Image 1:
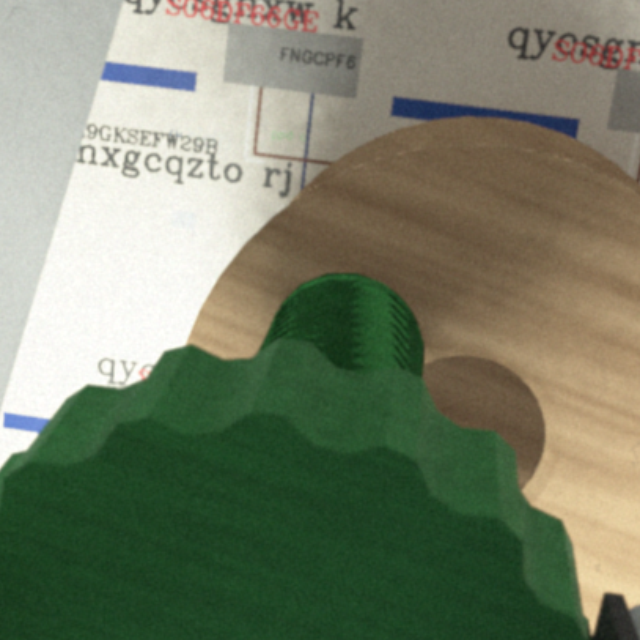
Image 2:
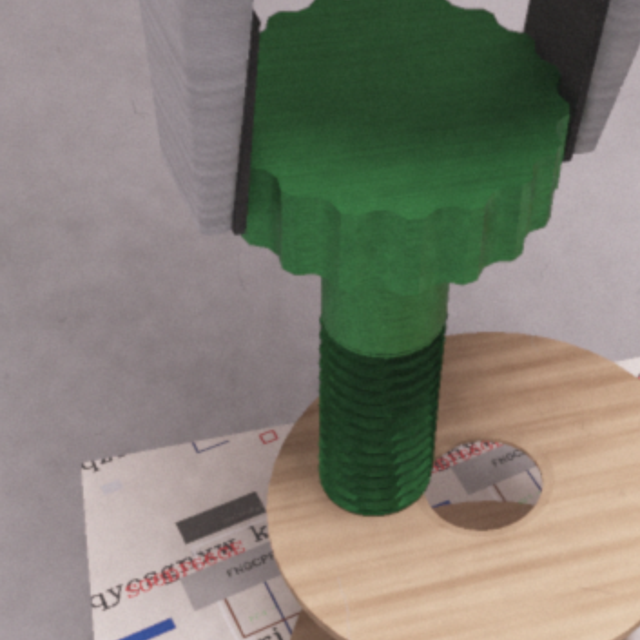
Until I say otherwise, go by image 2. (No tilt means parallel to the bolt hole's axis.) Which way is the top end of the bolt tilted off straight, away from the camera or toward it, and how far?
Toward the camera, 4.1 degrees

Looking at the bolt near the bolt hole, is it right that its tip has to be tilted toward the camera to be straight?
Yes

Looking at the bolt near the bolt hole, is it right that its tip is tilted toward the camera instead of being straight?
No

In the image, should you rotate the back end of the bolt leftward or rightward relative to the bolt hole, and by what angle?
Leftward, 3.2°

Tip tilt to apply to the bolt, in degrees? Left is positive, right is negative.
-3.2°

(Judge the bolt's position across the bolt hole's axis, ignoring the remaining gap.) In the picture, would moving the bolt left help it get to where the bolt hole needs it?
No

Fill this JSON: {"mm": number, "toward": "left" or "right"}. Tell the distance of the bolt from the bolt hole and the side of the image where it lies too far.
{"mm": 18.5, "toward": "left"}
